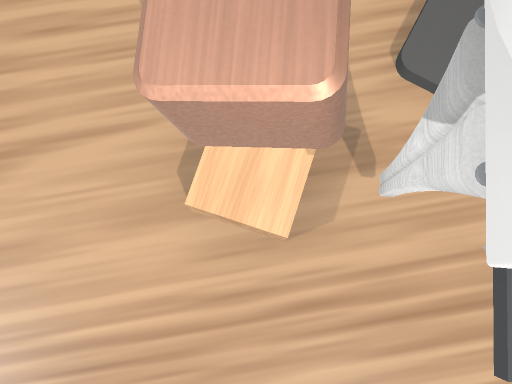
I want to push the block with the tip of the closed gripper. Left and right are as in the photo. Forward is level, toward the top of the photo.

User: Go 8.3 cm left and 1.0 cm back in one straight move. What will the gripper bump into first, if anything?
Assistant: The block
